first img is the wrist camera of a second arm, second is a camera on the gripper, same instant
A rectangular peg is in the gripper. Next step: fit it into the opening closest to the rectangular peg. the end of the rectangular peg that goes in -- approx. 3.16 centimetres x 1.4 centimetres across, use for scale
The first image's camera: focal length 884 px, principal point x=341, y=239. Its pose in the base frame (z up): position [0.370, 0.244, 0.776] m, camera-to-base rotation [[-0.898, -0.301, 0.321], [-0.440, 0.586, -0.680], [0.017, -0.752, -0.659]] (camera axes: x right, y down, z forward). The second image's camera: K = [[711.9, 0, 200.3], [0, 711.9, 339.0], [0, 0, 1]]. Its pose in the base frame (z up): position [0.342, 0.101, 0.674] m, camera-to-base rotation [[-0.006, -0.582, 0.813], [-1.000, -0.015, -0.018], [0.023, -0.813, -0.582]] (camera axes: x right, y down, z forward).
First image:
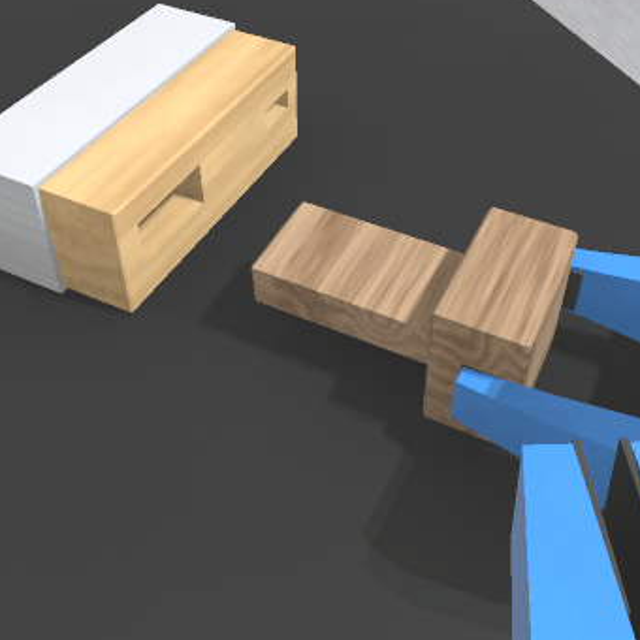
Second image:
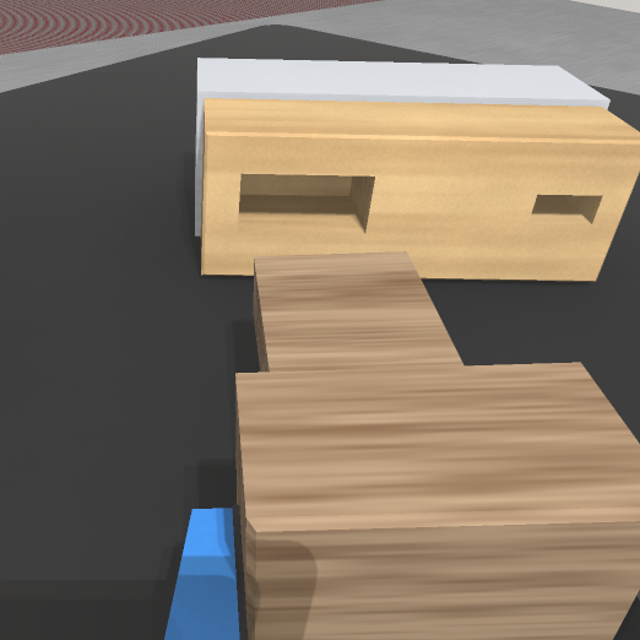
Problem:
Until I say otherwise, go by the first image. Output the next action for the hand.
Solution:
Roll the rectangular peg 3.3° clockwise, as seen from its back end. Then guide it straight in.
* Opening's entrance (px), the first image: x=172, y=213
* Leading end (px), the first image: x=276, y=248
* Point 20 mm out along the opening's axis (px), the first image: x=226, y=231
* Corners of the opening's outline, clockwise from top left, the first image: x=137, y=224, x=199, y=164, x=204, y=203, x=144, y=263
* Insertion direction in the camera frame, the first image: [-0.90, -0.30, 0.32]
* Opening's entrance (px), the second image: x=304, y=205
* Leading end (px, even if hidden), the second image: x=327, y=280
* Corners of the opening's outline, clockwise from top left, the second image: x=241, y=173, x=375, y=176, x=365, y=234, x=237, y=232
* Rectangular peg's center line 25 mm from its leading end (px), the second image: x=347, y=349
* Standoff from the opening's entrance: 37.8 mm
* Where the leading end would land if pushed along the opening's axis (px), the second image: x=304, y=204
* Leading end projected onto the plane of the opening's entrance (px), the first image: x=172, y=212
